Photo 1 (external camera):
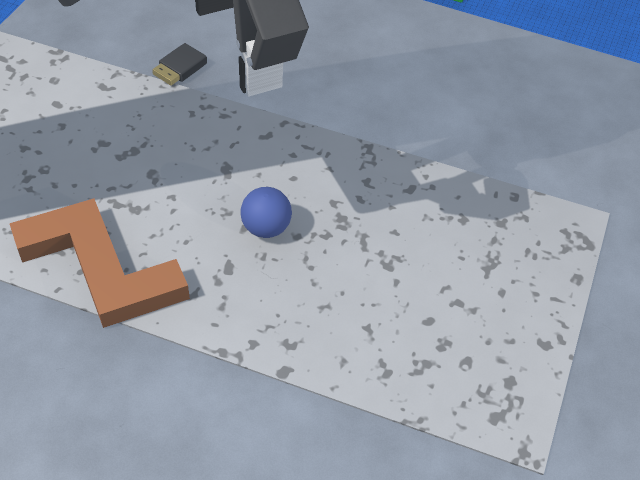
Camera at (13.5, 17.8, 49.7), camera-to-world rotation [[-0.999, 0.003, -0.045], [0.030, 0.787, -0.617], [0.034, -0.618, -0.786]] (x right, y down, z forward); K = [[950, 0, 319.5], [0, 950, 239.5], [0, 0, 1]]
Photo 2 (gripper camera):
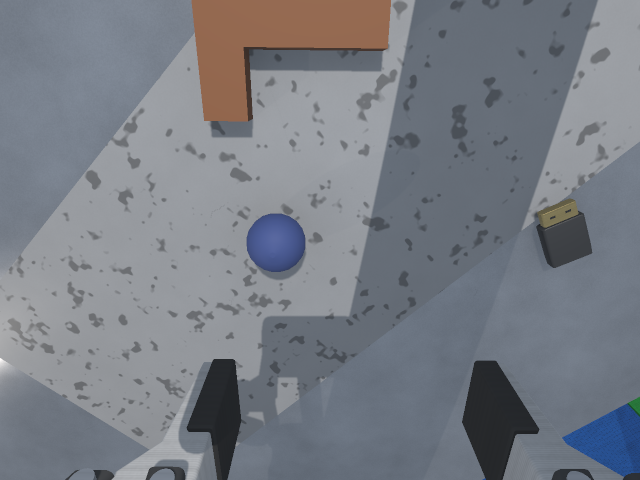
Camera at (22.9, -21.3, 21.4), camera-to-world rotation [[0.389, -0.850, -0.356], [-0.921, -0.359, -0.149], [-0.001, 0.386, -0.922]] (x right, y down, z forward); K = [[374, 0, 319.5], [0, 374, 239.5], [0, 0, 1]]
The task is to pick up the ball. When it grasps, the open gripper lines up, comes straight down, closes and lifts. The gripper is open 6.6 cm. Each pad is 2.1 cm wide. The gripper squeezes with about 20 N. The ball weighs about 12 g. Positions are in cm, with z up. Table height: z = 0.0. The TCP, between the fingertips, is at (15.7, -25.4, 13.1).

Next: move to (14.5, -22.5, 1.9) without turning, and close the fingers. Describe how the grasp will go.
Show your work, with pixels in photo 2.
Open fingertips: (222, 240) and (339, 241)
Their height above the table: 1.9 cm
Way in: clear.
The fingers overlap it by 1.4 cm from their tips.
Width at the pads: 3.2 cm
Once gripped, the pads press on it about 10° from head-on.
Weight: about 12 g
Center of mass: (276, 242), 0.2 cm horizontally from the middle of where it's gripped
The pads can hold that.
Answer: It's held firmly, and lifts cleanly.

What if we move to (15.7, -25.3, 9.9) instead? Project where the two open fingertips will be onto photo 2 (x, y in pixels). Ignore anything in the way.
(254, 324) and (434, 325)

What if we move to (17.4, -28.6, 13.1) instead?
(366, 382) and (597, 383)

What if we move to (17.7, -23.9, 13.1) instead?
(208, 319) and (459, 320)

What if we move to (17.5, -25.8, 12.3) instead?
(278, 331) and (502, 332)
